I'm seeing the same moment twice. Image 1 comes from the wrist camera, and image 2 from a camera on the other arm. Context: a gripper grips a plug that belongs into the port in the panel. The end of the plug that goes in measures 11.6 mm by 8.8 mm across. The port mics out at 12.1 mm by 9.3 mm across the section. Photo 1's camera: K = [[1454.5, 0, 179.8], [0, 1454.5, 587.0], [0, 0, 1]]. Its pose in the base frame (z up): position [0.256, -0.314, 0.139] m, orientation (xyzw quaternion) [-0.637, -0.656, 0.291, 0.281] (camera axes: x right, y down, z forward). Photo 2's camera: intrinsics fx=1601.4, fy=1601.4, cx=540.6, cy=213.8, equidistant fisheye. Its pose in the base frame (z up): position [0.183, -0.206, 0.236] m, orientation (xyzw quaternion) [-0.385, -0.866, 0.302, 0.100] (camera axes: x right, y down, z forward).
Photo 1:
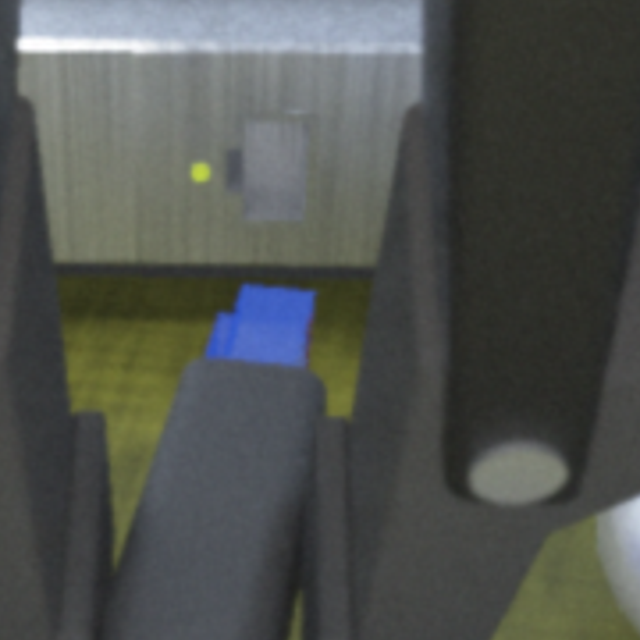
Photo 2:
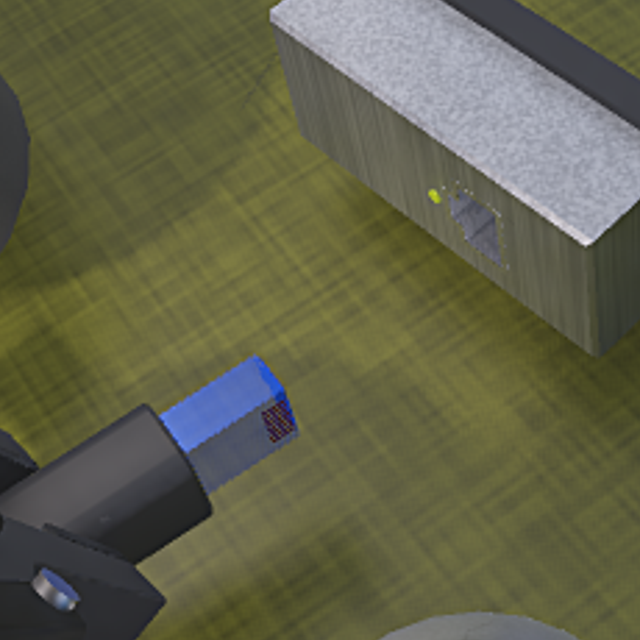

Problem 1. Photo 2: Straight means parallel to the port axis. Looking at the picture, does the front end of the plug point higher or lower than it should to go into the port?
lower

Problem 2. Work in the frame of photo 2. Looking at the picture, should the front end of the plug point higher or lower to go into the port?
higher

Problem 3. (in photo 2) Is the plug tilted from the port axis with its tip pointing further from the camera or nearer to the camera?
Nearer

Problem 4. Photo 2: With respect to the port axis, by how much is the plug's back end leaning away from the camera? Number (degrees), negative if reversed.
+4
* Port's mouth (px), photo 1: (275, 172)
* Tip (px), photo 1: (275, 340)
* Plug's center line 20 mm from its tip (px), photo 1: (243, 464)
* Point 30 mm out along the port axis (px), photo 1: (281, 313)
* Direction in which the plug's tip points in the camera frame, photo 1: [0.19, -0.65, 0.73]
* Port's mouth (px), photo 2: (479, 228)
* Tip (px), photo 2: (279, 394)
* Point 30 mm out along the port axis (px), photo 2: (317, 370)
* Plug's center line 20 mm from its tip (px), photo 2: (148, 479)
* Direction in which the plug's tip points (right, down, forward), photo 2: [0.79, -0.51, 0.34]
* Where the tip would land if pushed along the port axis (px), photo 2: (476, 222)
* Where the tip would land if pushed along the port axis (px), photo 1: (270, 167)

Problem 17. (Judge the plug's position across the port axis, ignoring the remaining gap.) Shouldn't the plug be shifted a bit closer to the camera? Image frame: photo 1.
No

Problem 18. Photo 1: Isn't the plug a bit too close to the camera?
Yes
